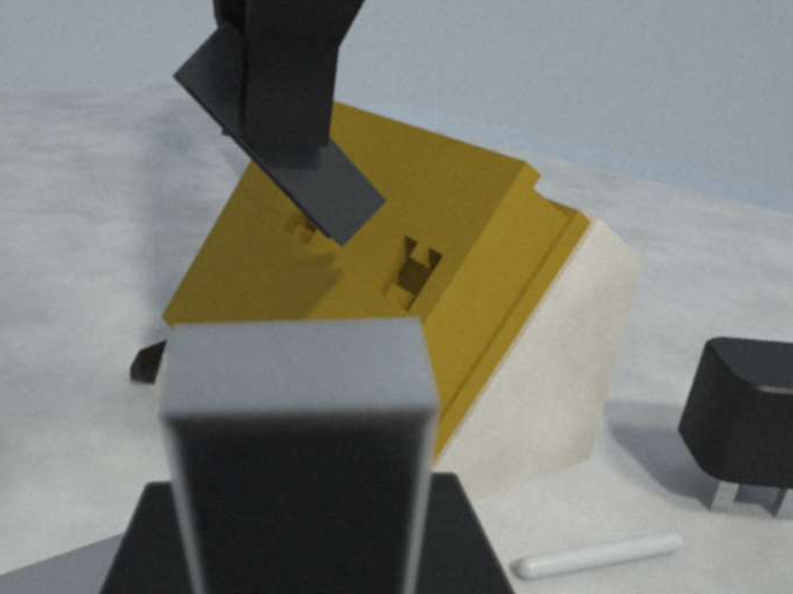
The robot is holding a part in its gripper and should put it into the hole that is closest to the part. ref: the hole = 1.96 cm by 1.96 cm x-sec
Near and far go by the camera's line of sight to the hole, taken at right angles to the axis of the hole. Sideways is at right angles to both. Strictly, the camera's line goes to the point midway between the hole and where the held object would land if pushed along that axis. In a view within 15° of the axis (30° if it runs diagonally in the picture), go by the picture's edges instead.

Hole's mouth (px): (406, 272)
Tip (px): (354, 219)
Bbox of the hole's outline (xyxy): [373, 236, 441, 309]
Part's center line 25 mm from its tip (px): (295, 155)
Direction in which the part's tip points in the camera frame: [0.66, 0.63, 0.41]
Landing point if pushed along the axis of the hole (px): (405, 252)
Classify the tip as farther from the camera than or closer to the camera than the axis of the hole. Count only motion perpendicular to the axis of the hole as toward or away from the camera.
Farther
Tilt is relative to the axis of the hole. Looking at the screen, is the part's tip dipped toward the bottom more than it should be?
Yes
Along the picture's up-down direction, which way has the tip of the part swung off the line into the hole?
Downward
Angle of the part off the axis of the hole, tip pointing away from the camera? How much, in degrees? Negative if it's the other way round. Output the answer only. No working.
-16.4
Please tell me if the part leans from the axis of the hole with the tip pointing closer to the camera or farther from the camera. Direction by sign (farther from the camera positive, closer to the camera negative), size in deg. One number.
-16.4
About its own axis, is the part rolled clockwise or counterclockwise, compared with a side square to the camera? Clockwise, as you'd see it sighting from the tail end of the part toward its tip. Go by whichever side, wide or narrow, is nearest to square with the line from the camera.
Counterclockwise
